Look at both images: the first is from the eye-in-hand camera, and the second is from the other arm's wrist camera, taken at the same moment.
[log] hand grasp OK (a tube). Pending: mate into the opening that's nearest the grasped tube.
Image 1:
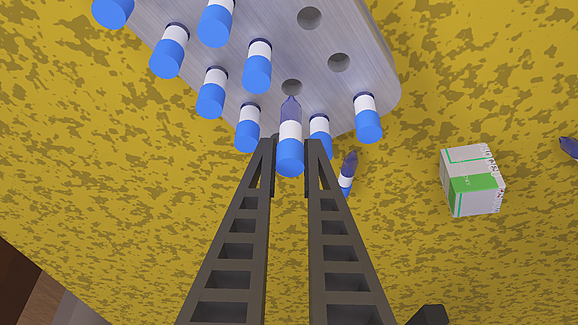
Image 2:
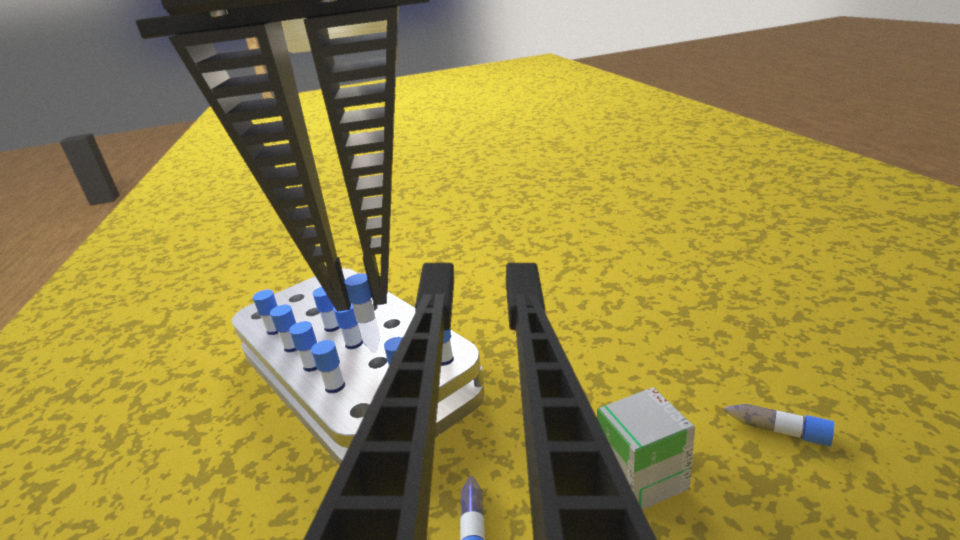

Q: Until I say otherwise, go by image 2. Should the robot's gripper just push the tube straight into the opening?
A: Yes. It's lined up and straight, so guide it straight in.
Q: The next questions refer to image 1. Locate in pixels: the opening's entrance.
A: (292, 87)
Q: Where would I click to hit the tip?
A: (291, 97)
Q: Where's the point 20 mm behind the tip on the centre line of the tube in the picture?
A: (290, 129)
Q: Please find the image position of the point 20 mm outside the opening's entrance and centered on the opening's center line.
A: (291, 118)
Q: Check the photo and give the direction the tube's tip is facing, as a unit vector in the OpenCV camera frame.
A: [0.02, -0.74, 0.67]
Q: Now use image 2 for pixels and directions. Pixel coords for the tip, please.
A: (374, 352)
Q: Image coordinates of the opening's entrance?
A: (377, 362)
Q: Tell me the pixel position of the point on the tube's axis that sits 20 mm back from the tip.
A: (365, 316)
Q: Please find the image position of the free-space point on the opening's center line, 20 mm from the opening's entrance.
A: (369, 328)
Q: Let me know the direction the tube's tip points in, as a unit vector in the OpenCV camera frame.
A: [0.11, 0.87, 0.48]
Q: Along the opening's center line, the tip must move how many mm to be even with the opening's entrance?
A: 6.3 mm
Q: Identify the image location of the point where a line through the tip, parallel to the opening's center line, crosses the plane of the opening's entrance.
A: (377, 362)
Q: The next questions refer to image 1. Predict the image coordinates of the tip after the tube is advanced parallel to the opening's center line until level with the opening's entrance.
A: (291, 88)
